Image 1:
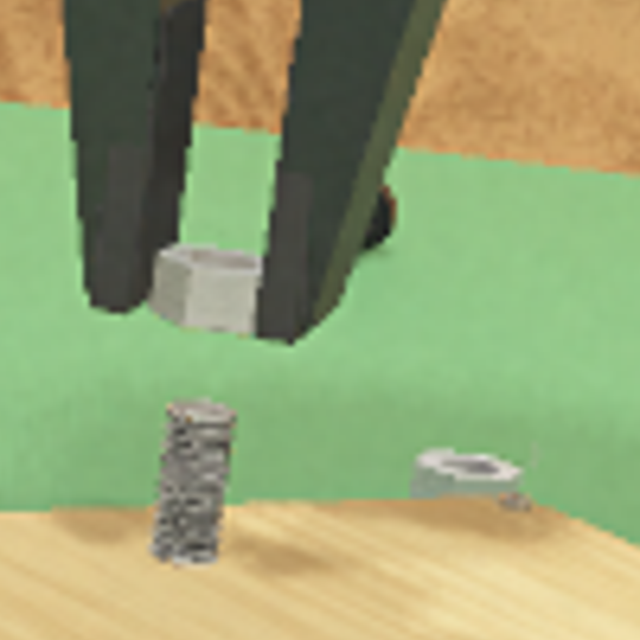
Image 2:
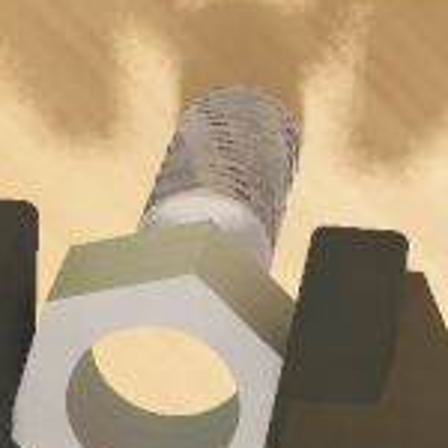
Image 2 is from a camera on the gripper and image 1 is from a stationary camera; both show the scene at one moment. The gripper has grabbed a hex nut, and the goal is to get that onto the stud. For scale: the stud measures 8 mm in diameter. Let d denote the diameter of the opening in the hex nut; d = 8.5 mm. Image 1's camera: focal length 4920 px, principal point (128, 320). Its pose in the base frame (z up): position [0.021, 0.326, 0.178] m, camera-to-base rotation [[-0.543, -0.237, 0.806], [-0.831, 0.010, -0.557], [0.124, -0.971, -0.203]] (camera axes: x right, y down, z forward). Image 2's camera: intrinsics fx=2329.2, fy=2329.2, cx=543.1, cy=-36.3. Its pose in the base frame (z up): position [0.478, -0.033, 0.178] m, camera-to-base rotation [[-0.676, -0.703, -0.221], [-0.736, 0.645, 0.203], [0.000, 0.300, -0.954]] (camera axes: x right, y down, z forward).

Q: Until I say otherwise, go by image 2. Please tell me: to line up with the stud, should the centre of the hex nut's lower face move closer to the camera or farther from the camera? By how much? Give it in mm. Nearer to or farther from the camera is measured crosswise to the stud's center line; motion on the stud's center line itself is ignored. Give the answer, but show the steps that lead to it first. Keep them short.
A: Image 2: leading end at (173, 341), stud at (200, 256)
Image 1: leading end at (213, 320), stud at (202, 407)
Let g be the gap along the axis, d the offset away from image 2's camera, and s the offset to the right in image 2
s ≈ 0.1 mm
In image 2 it looks 4.5 mm out along the axis: 0.44 g + 0.9 d = 4.5
In image 1 it looks 9.7 mm out along the axis: 0.98 g - 0.2 d - 0.1 s = 9.7
Solving: g = 9.9 mm, d = 0.1 mm
So: Closer, 0.1 mm
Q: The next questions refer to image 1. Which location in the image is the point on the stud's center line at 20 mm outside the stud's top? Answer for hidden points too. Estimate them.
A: (225, 230)
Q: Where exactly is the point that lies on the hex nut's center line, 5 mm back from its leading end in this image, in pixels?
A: (219, 275)
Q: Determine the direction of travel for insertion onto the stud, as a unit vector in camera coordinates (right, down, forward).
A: [-0.12, 0.97, 0.20]
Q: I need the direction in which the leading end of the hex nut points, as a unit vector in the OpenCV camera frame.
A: [-0.13, 0.97, 0.21]
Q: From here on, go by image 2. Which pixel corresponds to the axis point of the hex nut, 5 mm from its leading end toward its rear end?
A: (158, 387)
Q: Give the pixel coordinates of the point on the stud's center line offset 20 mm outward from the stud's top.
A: (141, 433)
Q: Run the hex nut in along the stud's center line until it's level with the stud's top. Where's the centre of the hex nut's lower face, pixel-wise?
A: (200, 260)
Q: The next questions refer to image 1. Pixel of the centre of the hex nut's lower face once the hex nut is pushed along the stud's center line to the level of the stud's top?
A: (202, 408)
